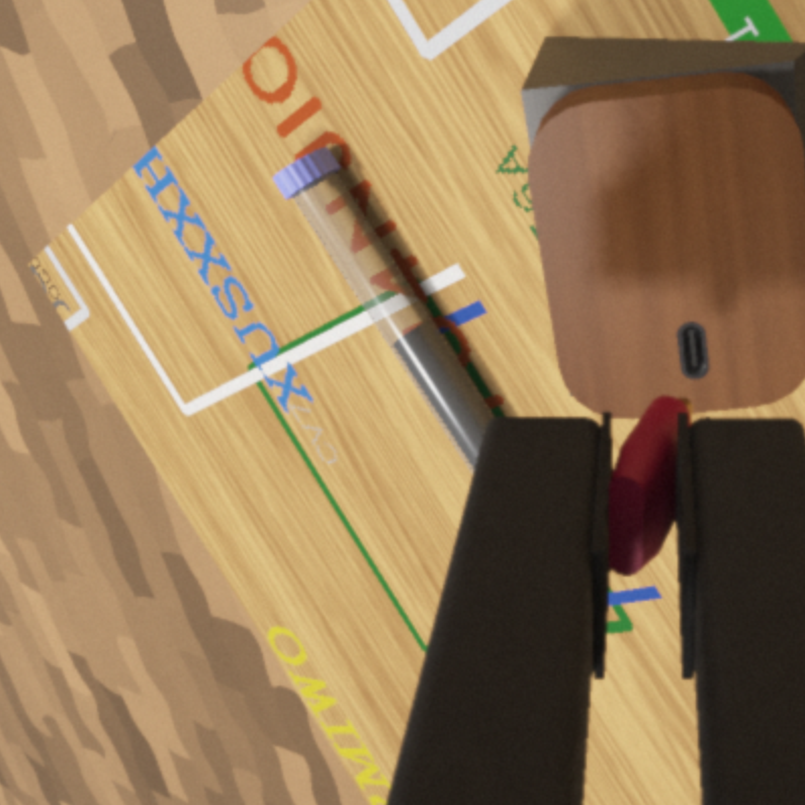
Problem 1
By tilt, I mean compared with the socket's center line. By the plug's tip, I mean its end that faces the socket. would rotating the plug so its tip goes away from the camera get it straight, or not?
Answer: no

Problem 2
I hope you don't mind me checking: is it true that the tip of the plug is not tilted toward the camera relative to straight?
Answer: Yes

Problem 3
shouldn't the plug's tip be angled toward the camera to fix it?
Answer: yes

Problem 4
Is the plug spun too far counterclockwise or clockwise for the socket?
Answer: Clockwise

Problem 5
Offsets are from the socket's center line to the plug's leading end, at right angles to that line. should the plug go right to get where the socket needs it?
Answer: yes

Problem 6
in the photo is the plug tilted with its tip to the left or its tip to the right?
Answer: right

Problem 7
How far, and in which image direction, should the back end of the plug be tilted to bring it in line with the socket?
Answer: 15.8° to the right

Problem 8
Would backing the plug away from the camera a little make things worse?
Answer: No

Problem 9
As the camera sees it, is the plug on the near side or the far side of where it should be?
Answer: the near side
